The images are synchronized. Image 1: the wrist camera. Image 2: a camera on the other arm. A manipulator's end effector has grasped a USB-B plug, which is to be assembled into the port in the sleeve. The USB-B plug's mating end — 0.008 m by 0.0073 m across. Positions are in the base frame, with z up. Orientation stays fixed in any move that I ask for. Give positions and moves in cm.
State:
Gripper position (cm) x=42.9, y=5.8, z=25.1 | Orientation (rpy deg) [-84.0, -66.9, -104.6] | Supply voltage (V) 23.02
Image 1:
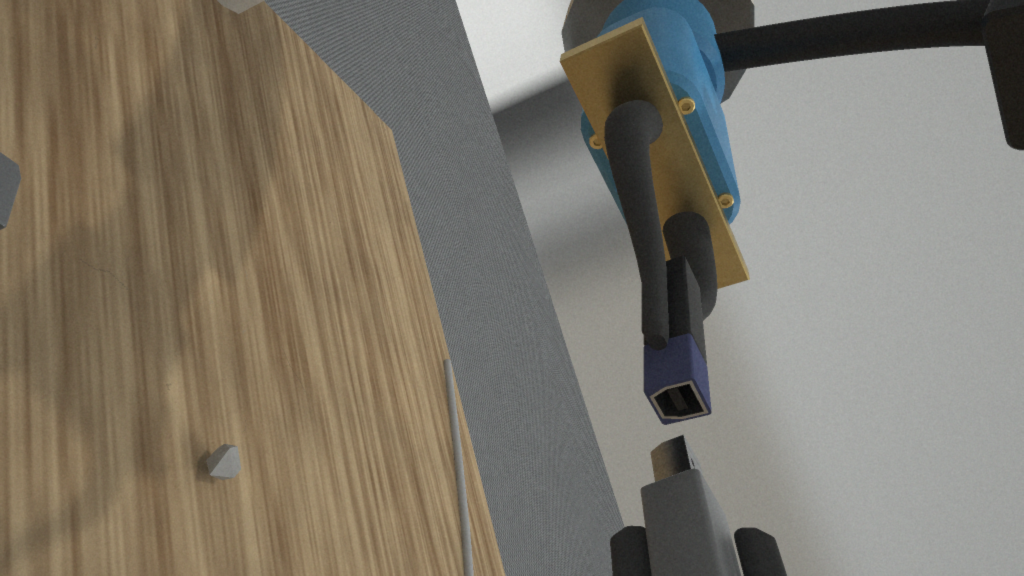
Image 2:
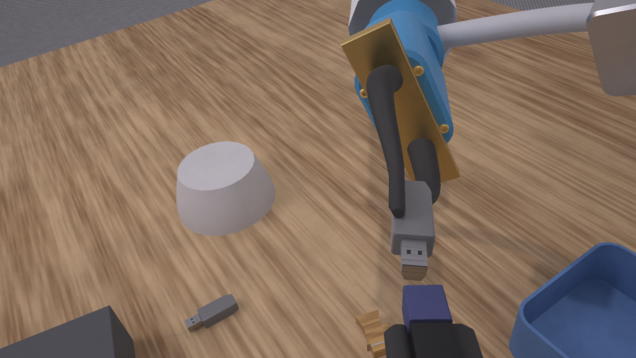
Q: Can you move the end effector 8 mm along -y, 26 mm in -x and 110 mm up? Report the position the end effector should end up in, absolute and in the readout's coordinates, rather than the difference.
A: x=40.3, y=5.0, z=36.1
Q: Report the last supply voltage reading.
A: 23.02 V
